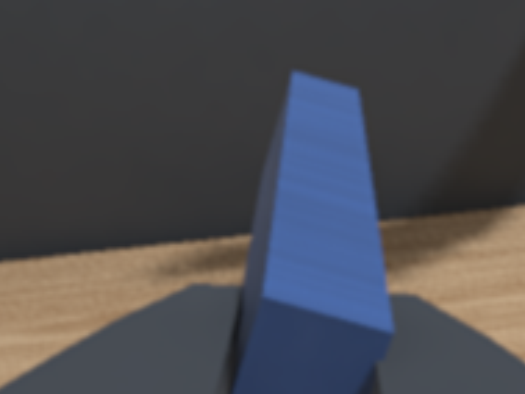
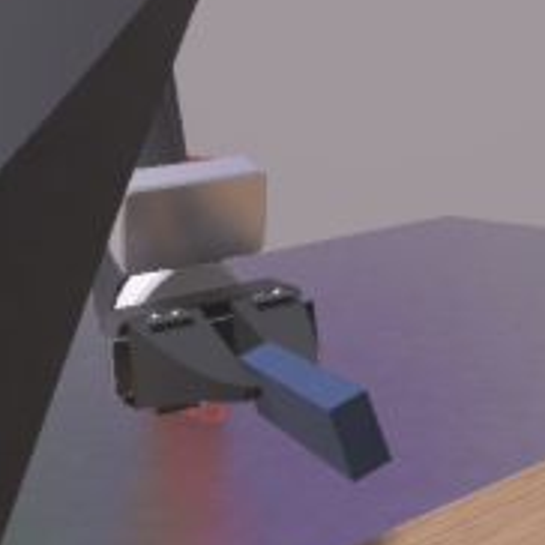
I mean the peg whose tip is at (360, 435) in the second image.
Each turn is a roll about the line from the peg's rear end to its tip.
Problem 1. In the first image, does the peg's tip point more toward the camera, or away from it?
away
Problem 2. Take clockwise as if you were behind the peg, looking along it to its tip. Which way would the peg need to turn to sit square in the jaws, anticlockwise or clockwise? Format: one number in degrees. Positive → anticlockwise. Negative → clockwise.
14
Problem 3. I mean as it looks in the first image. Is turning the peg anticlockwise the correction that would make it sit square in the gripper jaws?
yes
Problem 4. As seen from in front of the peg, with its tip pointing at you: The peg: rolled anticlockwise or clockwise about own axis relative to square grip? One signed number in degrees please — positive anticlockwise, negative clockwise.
14
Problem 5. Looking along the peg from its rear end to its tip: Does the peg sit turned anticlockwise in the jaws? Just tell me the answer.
no
